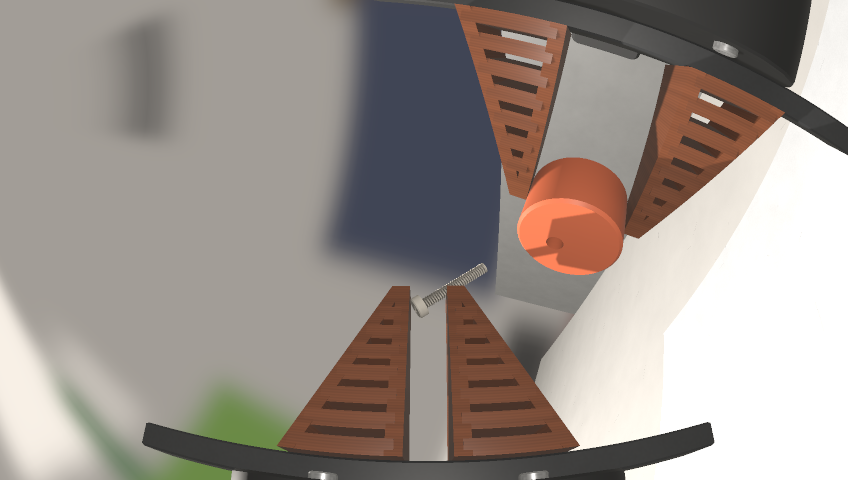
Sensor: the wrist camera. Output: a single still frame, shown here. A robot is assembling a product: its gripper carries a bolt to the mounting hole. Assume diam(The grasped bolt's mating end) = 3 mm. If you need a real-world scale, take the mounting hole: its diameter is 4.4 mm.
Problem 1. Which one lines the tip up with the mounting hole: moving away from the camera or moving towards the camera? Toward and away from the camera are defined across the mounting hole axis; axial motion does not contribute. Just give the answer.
Towards

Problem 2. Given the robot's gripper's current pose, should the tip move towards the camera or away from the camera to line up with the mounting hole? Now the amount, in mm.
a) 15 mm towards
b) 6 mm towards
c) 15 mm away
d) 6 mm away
a

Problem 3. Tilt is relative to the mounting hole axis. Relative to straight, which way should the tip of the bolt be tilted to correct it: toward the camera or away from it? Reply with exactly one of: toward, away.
away

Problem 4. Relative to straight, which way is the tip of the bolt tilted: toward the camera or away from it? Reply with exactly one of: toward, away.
toward

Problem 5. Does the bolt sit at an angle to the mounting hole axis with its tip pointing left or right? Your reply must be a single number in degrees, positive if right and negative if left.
33.2

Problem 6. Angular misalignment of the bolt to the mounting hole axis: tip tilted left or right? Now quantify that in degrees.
Right, 33.2°

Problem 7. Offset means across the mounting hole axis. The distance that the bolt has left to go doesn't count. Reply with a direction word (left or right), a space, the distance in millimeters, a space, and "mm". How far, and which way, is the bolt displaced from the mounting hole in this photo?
left 15 mm

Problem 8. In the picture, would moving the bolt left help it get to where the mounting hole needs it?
No
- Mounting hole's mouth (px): (554, 243)
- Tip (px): (484, 267)
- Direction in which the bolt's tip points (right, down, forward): [0.85, -0.47, 0.26]
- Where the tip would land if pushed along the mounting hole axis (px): (488, 257)
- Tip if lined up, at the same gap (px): (551, 254)
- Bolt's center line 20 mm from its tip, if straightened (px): (456, 329)
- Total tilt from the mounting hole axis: 33.5°
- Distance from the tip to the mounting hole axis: 21 mm
